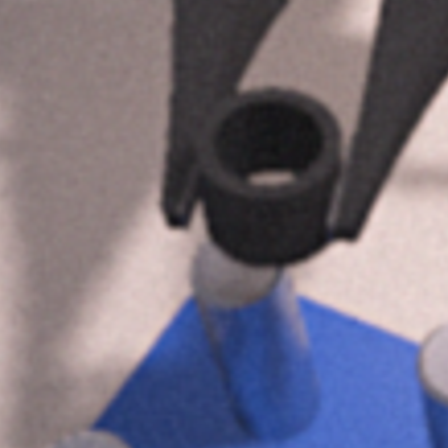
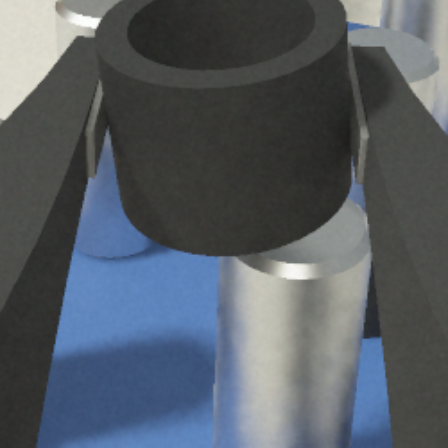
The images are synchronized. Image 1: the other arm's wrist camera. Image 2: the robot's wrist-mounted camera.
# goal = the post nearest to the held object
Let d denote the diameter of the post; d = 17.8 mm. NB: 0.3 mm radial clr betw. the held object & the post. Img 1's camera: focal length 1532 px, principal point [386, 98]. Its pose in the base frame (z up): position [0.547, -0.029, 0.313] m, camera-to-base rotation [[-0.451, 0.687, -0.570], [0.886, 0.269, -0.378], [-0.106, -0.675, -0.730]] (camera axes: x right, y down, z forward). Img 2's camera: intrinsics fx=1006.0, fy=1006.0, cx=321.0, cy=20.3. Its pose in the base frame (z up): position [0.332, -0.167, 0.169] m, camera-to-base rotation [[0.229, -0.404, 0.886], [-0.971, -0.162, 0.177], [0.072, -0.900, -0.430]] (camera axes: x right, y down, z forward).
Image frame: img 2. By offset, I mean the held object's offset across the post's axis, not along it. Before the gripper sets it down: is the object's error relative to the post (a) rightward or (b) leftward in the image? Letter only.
b

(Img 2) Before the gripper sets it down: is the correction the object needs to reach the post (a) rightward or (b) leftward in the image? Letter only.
a

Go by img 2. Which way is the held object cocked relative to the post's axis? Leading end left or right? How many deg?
right, 6°

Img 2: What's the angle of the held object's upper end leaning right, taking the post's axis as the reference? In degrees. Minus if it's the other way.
-6

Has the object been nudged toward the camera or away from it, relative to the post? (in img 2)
Toward it

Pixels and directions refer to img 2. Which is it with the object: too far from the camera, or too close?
Too close to the camera, 5.2 mm.

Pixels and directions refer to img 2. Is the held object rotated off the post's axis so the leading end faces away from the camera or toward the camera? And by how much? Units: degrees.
away, 2°

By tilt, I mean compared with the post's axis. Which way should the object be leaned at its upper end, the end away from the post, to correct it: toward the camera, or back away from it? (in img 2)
Back away from it

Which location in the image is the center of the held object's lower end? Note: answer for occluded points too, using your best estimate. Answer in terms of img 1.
[273, 214]

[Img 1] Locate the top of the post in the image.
[235, 263]

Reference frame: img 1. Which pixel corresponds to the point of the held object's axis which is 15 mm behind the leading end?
[269, 157]

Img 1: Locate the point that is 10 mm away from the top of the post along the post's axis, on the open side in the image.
[225, 228]

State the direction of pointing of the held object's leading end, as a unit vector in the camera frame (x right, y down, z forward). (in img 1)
[-0.01, 0.69, 0.73]

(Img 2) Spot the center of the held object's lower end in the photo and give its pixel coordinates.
[237, 181]

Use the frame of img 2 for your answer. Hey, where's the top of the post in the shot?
[298, 220]

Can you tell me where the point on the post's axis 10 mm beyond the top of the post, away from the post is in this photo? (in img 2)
[303, 146]

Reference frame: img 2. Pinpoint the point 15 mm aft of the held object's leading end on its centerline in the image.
[225, 58]

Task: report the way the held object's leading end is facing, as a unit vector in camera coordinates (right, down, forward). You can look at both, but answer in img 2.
[0.04, 0.88, 0.46]

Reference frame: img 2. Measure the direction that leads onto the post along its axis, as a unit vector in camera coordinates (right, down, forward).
[-0.07, 0.90, 0.43]

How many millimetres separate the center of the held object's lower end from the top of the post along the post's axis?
8.6 mm

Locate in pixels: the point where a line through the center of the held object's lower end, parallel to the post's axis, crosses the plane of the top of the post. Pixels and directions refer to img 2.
[234, 246]

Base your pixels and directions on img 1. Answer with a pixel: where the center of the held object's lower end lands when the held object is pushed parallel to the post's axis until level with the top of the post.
[281, 244]

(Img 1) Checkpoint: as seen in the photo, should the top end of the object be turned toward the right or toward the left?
left
